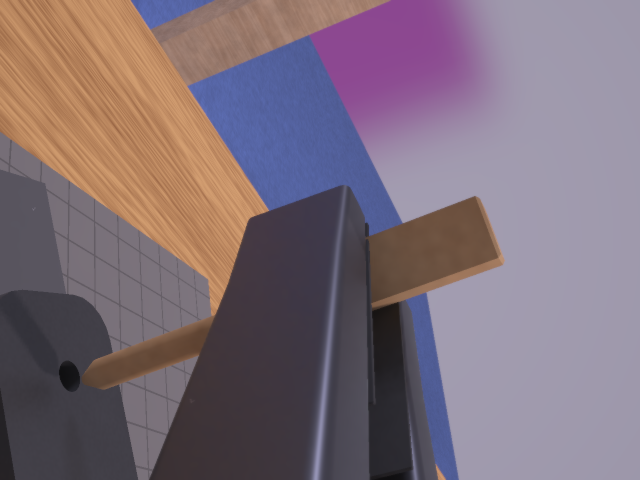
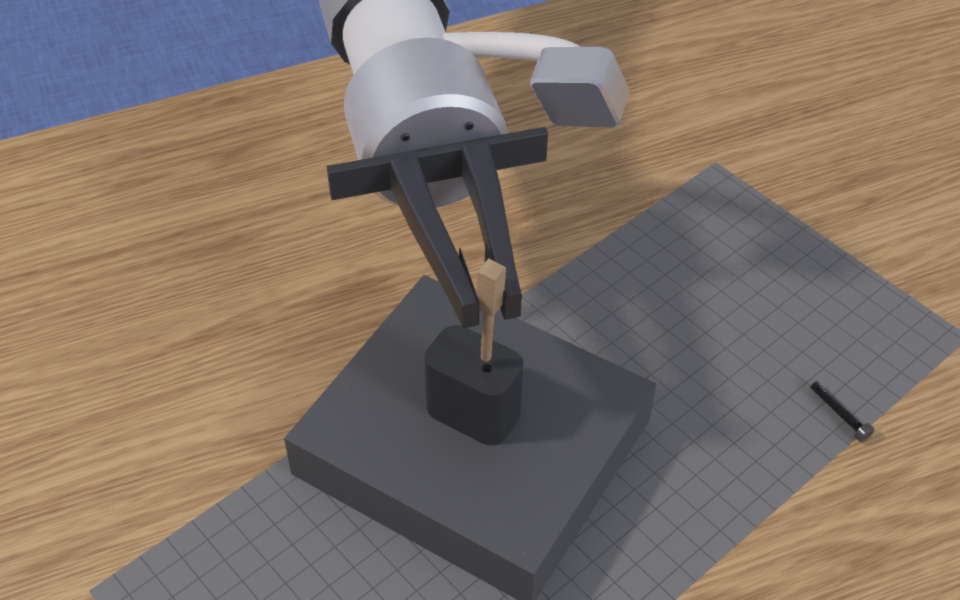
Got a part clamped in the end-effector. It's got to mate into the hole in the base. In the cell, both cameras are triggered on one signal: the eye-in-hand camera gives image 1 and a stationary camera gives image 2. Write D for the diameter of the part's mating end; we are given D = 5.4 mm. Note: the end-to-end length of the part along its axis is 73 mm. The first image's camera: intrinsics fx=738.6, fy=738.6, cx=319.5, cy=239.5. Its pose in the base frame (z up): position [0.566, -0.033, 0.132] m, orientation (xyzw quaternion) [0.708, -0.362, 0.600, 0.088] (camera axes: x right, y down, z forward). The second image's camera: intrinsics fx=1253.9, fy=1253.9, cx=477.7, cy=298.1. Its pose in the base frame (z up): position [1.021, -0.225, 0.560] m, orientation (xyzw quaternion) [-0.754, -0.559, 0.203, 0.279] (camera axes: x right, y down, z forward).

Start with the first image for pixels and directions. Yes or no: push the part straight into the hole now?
No. Tilt the part's rear end 2 degrees toward the bottom of the picture, pivoting on its tip. Move the part 1 mm toward the top of the picture and 2 mm to the far side. Then slide it straight in.
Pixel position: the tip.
[84, 380]
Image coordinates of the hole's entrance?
[69, 376]
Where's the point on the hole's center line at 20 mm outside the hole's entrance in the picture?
[167, 345]
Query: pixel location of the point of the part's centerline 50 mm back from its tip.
[349, 282]
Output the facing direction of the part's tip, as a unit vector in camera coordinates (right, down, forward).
[-0.91, 0.35, 0.24]
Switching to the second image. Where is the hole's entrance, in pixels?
[487, 368]
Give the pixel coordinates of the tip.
[485, 360]
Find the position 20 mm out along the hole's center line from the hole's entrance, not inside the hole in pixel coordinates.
[487, 343]
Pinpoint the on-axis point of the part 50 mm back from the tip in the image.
[489, 299]
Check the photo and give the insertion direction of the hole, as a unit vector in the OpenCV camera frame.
[-0.01, 0.65, 0.76]
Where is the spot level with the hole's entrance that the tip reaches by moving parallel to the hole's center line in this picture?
[485, 365]
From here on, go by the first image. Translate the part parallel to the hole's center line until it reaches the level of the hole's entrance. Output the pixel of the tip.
[66, 385]
